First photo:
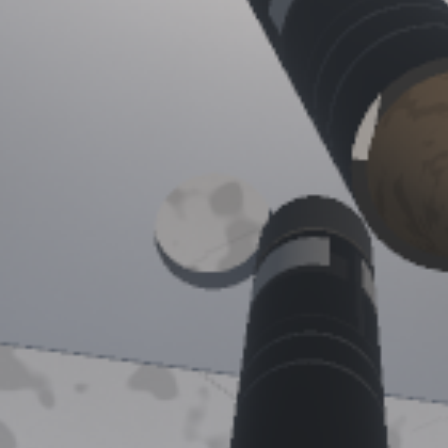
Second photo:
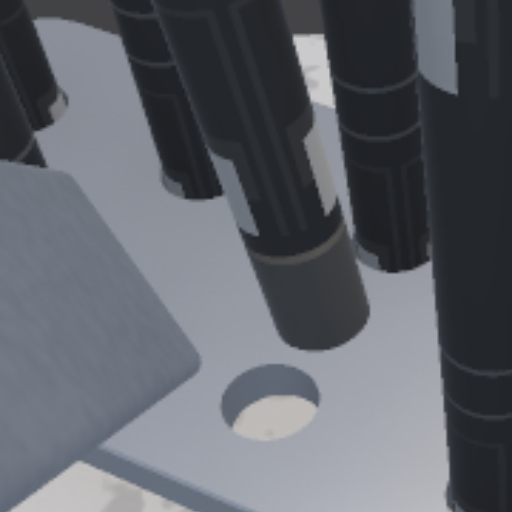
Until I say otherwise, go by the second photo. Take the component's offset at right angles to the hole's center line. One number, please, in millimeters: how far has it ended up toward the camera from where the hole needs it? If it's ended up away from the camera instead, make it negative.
+3 mm

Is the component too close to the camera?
Yes.

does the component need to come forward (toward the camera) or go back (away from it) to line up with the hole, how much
back, 3 mm

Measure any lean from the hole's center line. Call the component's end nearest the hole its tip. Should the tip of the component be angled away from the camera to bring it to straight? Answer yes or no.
yes

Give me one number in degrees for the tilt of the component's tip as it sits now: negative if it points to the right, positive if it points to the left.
-5.3°

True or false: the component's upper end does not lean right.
true

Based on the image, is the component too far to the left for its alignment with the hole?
No

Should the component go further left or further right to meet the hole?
left

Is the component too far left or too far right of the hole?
right
